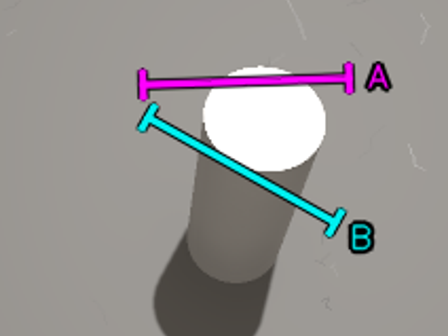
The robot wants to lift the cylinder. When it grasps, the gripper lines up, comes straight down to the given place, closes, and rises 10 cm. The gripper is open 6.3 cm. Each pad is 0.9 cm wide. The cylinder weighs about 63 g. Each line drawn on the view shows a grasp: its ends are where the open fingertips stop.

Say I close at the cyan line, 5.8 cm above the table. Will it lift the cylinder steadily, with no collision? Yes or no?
Yes
